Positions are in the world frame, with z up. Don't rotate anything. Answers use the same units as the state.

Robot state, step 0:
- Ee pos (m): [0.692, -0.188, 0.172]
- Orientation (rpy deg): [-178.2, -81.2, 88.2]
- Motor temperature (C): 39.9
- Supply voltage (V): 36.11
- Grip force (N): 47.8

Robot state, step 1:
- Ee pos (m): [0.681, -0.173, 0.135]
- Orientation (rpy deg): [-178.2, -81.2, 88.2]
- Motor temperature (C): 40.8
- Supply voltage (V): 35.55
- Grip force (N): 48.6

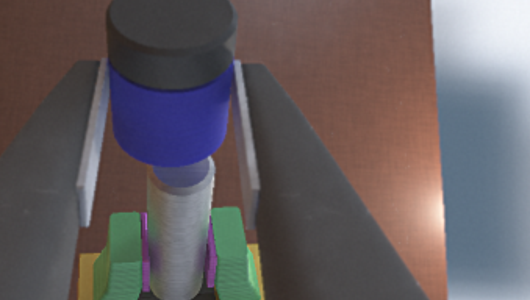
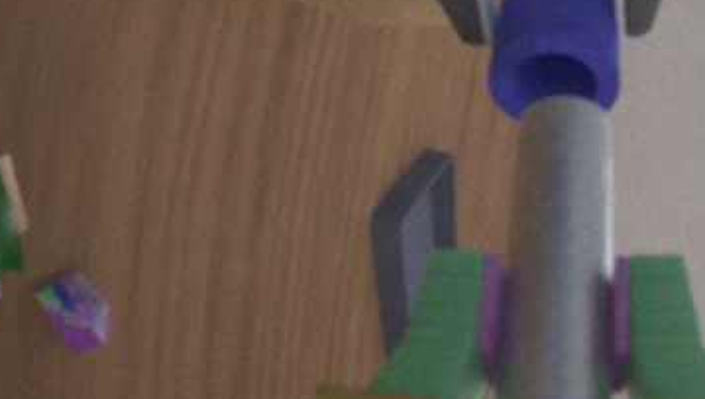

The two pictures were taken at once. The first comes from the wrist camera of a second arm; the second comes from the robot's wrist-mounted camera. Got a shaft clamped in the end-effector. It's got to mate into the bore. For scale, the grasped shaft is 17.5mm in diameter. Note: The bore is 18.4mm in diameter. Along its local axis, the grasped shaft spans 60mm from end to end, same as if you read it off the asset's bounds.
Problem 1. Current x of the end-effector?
0.681 m
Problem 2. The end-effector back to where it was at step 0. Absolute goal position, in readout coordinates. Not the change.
[0.692, -0.188, 0.172]
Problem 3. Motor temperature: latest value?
40.8 C
